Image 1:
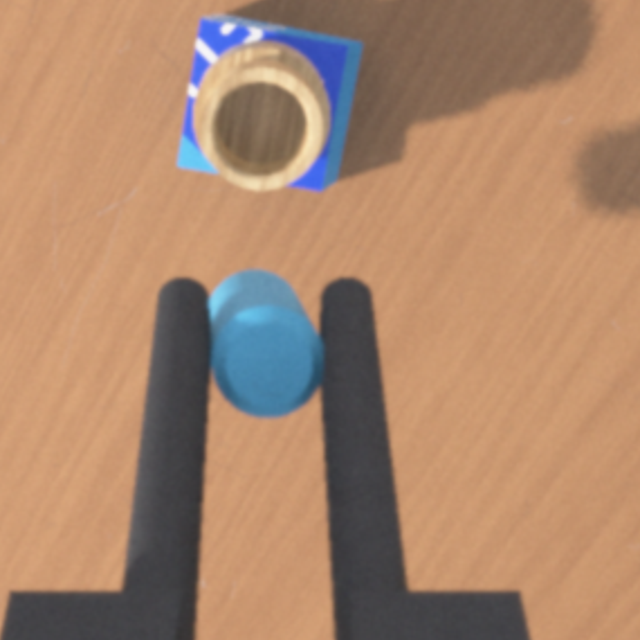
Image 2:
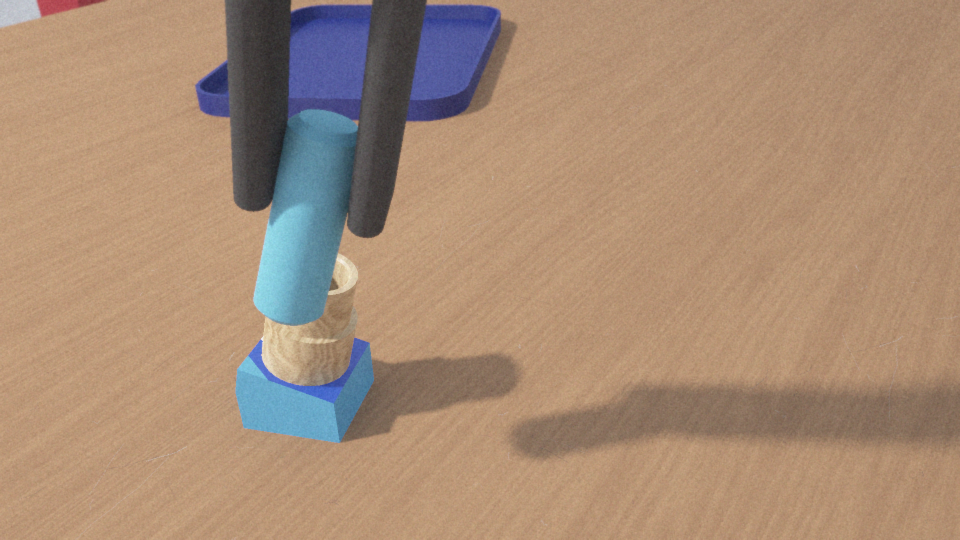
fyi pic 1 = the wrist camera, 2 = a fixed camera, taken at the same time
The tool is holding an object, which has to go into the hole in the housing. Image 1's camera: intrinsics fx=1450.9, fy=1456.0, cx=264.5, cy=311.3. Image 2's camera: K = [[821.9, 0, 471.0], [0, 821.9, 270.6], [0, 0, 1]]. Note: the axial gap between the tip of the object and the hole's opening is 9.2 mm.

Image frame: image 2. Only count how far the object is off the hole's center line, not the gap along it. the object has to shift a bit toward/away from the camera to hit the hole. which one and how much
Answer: away, 29.6 mm
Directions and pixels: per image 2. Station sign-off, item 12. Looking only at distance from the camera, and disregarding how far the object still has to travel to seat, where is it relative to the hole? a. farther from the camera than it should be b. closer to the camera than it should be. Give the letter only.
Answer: b
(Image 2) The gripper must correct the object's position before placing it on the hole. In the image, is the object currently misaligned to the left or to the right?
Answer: To the left
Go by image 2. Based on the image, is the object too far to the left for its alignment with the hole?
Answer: Yes
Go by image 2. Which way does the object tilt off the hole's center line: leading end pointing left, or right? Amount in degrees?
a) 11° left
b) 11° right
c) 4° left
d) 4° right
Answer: c
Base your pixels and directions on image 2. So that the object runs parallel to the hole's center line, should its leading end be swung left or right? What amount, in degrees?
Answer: 4° right
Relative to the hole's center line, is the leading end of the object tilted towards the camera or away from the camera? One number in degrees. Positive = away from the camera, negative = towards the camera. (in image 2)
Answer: -6
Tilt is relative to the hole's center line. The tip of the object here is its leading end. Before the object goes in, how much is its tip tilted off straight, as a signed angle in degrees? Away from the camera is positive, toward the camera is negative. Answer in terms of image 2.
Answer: -6°
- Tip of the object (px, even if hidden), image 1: (253, 314)
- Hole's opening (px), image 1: (261, 129)
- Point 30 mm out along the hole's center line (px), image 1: (260, 158)
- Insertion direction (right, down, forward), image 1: [0.00, -0.27, 0.96]
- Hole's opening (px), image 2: (318, 270)
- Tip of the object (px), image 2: (287, 310)
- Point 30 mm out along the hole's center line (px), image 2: (333, 173)
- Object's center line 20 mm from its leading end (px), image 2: (304, 235)
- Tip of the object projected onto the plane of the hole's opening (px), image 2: (284, 340)
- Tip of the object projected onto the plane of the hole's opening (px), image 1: (254, 300)
